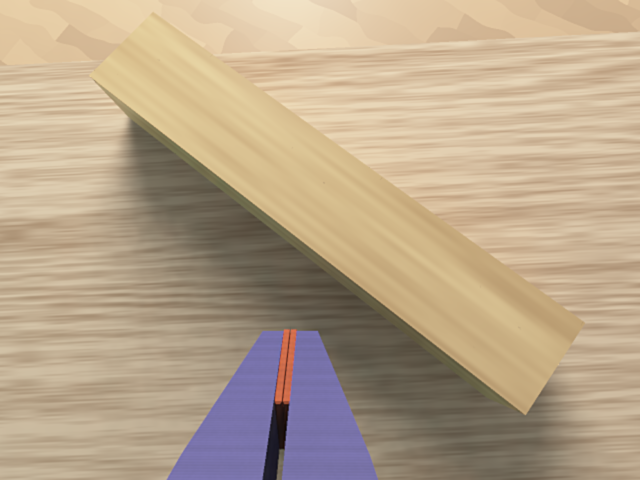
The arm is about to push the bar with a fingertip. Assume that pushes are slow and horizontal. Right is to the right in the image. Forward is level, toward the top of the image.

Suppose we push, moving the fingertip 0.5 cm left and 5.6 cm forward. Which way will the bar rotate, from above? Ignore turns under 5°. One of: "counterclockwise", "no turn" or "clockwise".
clockwise

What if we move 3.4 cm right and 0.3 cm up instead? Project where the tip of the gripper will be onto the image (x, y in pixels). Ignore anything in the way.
[418, 352]

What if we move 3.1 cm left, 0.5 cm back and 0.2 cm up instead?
[176, 371]

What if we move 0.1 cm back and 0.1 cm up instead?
[291, 356]
